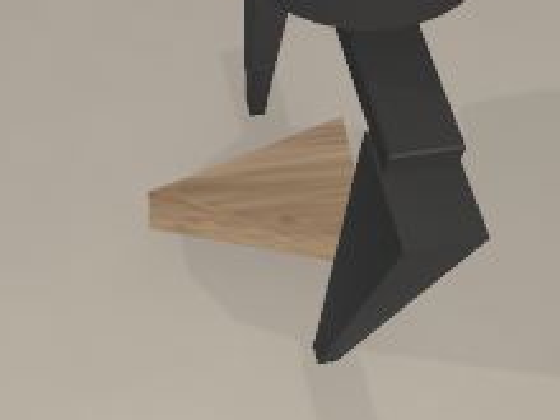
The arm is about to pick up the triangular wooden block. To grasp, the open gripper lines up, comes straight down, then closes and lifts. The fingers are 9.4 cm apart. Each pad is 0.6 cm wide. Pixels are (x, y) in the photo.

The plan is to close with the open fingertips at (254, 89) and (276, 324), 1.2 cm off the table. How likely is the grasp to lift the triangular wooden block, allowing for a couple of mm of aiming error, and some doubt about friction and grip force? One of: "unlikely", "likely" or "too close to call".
likely
